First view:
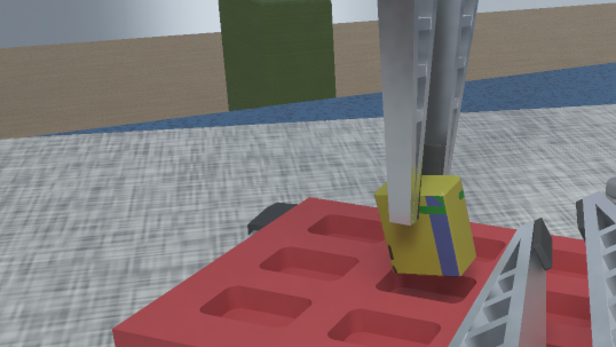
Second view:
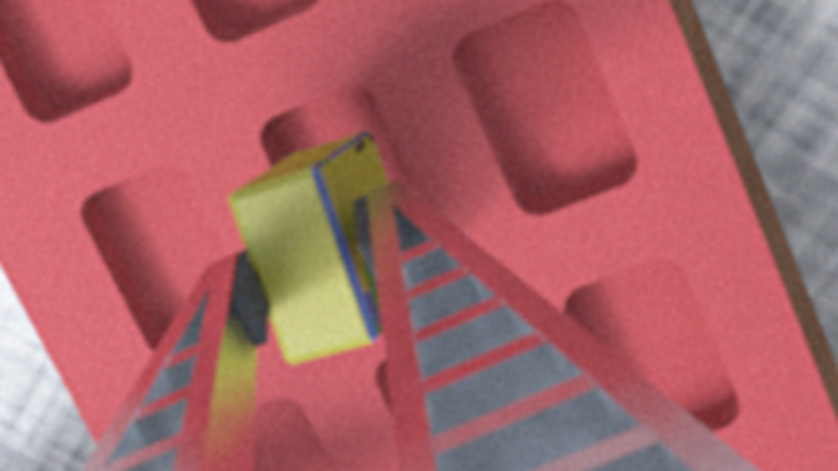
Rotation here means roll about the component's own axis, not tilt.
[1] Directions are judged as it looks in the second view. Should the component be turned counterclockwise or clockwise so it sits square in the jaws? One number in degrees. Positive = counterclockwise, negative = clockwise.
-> +6.0

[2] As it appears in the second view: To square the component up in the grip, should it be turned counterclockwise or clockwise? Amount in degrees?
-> 6.0 degrees counterclockwise

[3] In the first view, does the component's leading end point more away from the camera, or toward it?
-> away
